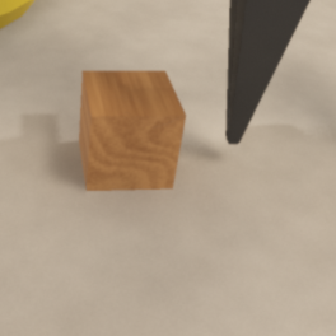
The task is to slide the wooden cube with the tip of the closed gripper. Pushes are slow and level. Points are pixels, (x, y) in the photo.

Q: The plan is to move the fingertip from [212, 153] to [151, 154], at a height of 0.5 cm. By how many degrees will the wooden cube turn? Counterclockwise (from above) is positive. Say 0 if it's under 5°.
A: 0

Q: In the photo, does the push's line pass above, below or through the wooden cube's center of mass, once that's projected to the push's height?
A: Through it
